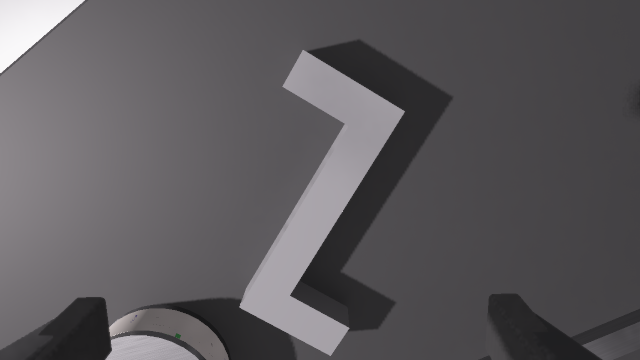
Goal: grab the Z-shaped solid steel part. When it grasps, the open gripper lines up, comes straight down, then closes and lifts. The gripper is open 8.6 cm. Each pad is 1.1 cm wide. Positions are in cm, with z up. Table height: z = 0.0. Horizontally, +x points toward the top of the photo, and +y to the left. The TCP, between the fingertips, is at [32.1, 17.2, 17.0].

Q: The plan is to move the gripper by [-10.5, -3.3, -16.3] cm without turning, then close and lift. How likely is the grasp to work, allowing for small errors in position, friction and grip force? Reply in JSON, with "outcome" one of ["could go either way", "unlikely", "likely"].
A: {"outcome": "unlikely"}
